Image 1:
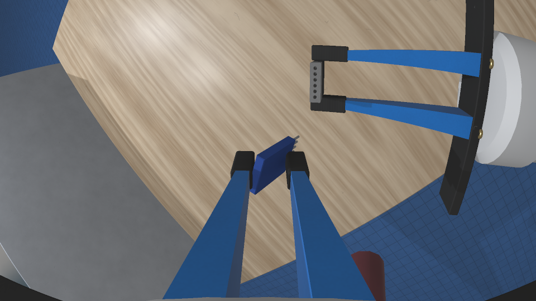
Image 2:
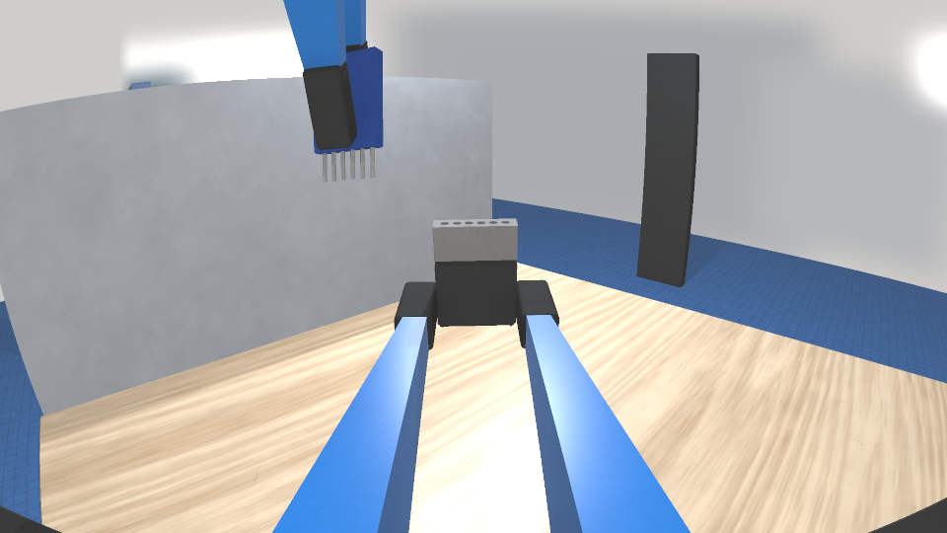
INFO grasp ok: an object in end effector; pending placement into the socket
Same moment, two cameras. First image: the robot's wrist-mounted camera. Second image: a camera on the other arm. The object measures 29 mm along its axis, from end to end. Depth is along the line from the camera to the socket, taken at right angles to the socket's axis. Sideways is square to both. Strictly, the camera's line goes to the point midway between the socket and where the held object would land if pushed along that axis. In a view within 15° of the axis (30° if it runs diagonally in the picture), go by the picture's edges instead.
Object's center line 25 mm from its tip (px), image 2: (347, 71)
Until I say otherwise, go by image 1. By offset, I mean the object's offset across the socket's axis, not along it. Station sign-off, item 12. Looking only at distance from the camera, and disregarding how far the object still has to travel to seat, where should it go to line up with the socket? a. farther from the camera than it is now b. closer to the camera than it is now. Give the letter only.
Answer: b
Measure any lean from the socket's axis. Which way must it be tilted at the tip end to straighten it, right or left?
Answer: left
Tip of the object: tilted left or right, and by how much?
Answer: Right by 15.7°
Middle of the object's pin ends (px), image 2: (348, 179)
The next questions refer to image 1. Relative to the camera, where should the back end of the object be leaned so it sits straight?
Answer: Toward the camera
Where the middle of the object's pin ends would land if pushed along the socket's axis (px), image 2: (351, 215)
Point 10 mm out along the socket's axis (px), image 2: (474, 175)
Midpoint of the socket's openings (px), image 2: (475, 222)
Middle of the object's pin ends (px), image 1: (294, 148)
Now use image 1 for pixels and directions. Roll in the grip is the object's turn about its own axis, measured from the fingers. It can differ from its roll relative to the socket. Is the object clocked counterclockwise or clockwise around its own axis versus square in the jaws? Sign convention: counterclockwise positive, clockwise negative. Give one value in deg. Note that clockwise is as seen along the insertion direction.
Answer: -16.0
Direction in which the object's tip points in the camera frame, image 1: [0.54, -0.34, 0.77]
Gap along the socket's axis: 8.4 mm
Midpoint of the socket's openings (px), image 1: (315, 82)
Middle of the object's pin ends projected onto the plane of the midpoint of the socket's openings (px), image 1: (297, 142)
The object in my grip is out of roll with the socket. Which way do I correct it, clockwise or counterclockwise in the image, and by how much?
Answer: Counterclockwise, by 18.2°.
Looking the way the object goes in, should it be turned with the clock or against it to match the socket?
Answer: Against it
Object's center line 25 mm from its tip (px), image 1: (262, 171)
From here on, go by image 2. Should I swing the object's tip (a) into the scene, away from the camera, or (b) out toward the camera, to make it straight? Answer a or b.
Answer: a
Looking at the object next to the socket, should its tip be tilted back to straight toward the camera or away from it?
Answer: Its tip should be tilted back away from the camera.
